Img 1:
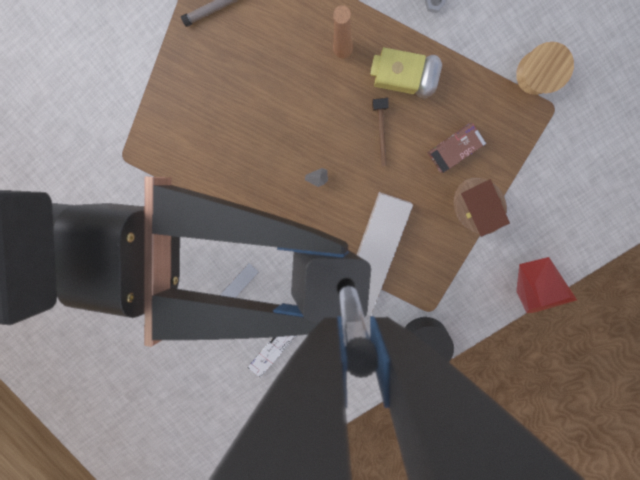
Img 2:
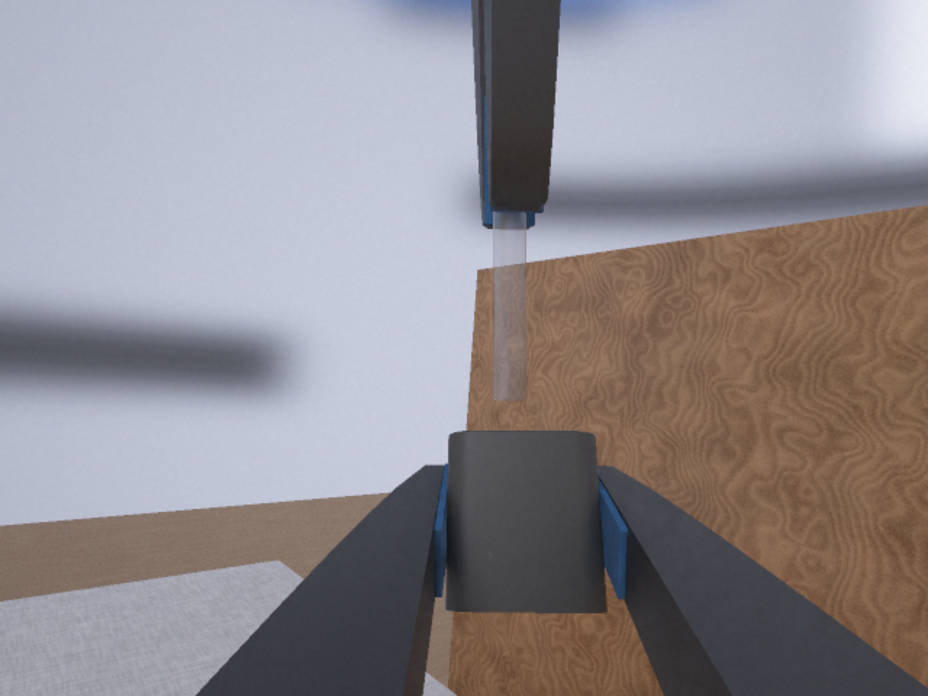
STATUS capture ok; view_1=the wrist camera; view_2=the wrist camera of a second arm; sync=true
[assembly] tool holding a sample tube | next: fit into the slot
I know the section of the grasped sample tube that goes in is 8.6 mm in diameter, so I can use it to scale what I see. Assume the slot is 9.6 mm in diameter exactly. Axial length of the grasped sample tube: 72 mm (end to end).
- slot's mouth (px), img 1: [346, 287]
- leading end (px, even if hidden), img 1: [348, 294]
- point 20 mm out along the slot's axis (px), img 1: [359, 299]
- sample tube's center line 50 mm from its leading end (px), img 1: [356, 334]
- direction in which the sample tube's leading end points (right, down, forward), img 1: [0.01, -0.15, 0.99]
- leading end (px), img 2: [510, 400]
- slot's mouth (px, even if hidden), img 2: [509, 448]
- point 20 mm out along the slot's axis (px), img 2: [508, 372]
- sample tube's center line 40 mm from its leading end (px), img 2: [509, 247]
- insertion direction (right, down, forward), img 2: [-0.01, 0.94, -0.34]
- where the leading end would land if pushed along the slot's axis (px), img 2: [511, 446]
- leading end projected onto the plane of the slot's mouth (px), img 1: [341, 288]
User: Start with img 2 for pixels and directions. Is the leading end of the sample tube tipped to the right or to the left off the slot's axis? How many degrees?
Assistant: left, 0.8°
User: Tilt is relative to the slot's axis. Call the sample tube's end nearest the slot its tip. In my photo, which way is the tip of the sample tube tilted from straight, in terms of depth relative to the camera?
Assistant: Away from the camera
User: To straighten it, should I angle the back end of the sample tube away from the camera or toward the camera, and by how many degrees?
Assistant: Away from the camera, 14.6 degrees
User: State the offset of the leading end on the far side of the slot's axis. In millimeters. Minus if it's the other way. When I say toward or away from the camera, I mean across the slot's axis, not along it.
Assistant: -2
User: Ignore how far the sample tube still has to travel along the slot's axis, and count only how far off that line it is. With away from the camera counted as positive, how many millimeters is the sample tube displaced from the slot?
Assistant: -2 mm
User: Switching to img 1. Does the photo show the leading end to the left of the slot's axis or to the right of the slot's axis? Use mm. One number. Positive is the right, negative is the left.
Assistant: -2
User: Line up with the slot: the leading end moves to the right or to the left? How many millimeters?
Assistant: right, 2 mm
